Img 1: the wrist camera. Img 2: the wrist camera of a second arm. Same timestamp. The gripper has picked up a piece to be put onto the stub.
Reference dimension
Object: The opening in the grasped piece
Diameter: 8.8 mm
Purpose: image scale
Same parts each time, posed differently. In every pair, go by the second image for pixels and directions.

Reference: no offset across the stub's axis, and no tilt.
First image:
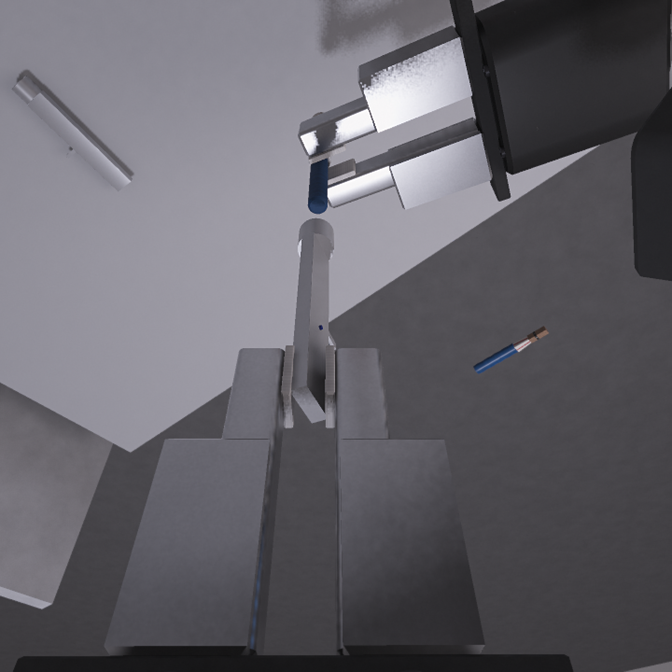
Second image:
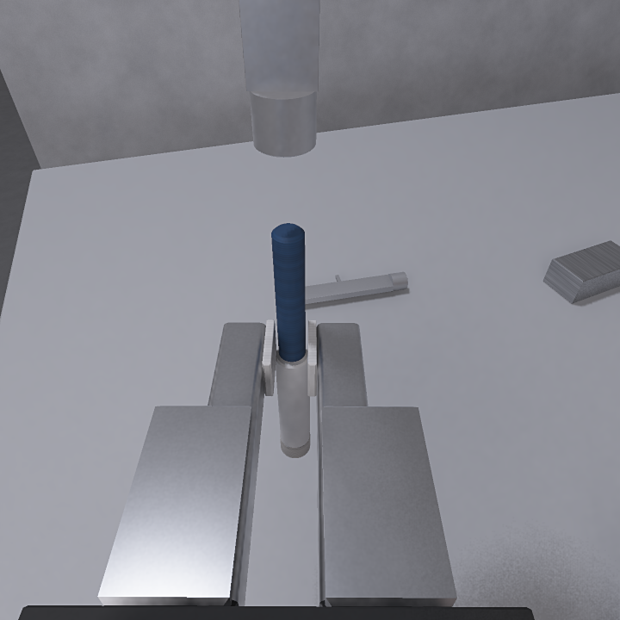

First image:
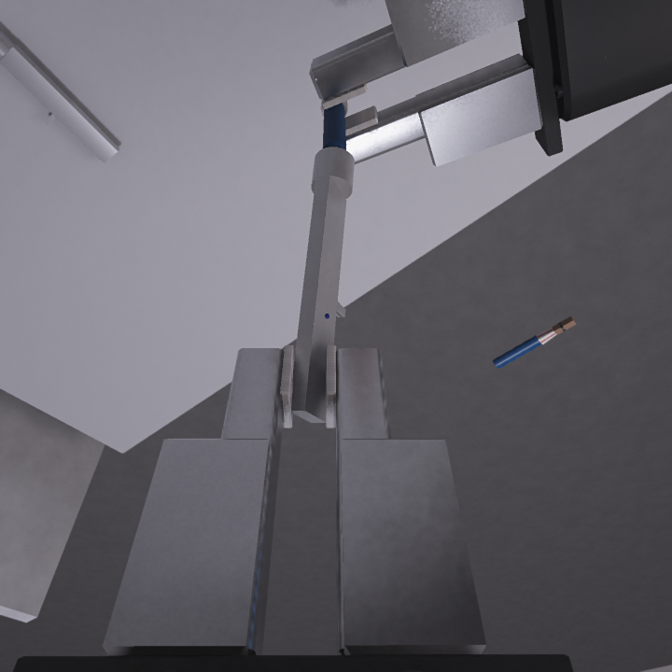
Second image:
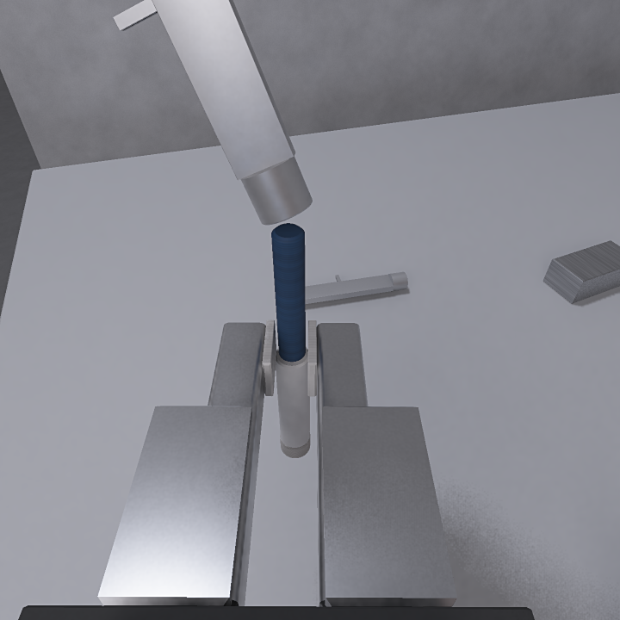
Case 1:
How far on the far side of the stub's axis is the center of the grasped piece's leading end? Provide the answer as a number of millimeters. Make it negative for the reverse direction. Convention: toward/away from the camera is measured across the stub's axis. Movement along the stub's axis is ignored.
0

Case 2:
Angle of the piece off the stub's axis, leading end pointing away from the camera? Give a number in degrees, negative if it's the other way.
-17

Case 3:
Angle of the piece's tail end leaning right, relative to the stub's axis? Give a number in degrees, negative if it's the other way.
-22

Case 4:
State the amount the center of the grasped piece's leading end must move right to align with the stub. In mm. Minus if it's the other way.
0
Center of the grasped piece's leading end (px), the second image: [287, 212]
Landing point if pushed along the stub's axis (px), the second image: [287, 230]

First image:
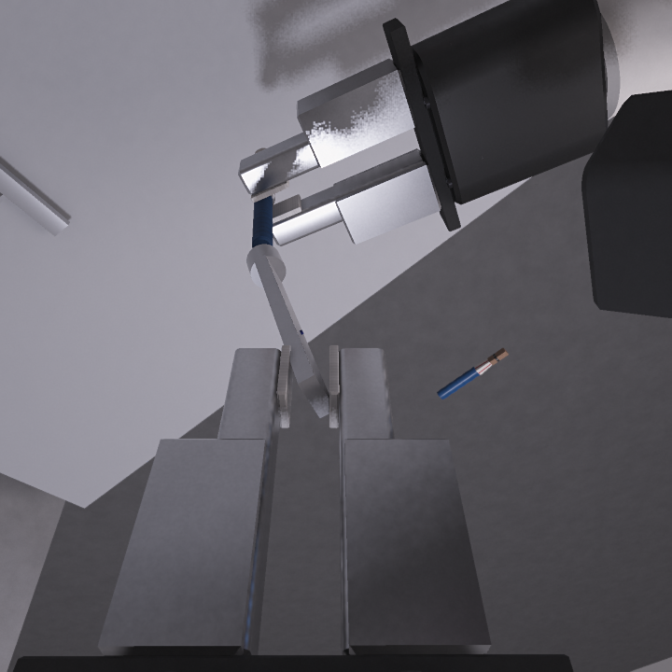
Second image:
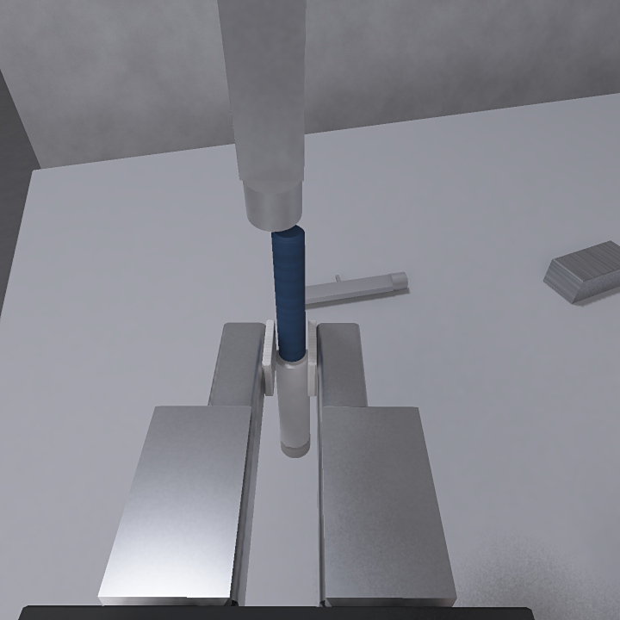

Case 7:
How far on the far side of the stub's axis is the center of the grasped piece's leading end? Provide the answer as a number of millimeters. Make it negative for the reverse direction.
+1

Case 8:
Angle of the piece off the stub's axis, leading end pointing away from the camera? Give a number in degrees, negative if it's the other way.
+11

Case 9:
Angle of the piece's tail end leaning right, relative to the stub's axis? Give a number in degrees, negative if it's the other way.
0

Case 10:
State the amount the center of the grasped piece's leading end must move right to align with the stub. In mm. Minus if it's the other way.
+3
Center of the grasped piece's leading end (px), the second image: [274, 212]
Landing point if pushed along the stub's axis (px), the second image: [275, 227]
